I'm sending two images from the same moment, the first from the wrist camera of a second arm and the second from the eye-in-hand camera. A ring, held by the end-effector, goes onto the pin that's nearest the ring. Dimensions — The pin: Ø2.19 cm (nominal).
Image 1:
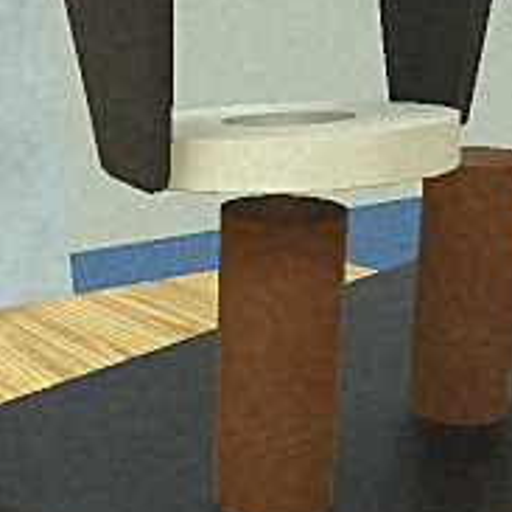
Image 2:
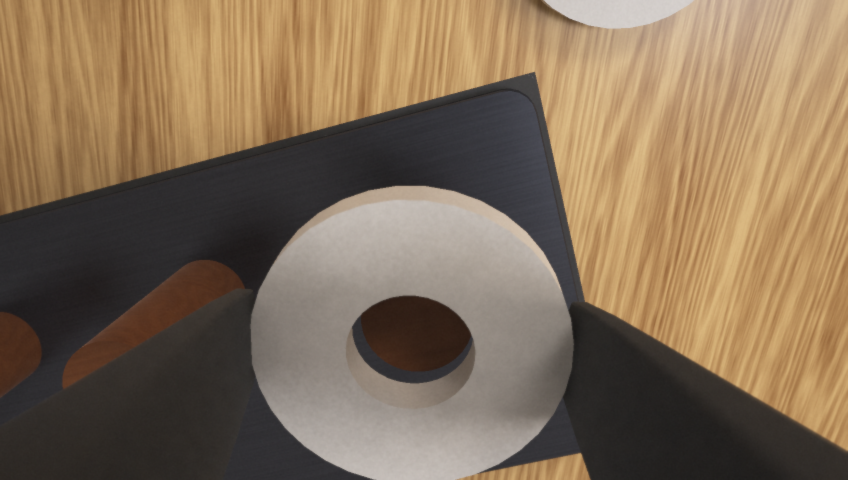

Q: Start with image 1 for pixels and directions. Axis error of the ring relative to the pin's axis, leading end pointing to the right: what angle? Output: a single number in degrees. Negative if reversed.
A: 4

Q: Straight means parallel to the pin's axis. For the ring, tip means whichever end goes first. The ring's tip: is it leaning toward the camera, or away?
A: toward

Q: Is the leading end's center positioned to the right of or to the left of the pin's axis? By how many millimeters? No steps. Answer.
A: right, 0.8 mm

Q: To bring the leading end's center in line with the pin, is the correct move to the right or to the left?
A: left
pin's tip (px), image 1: (284, 208)
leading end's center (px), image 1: (290, 167)
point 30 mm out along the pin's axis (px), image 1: (291, 25)
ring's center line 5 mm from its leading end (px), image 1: (289, 137)
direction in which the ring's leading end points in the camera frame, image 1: [0.05, 0.95, 0.30]
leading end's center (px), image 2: (412, 331)
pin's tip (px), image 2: (417, 320)
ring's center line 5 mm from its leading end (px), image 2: (411, 344)
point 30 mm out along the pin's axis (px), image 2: (405, 397)
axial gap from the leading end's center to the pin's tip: 7.1 mm
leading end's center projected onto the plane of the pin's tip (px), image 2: (415, 316)
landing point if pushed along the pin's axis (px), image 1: (288, 209)
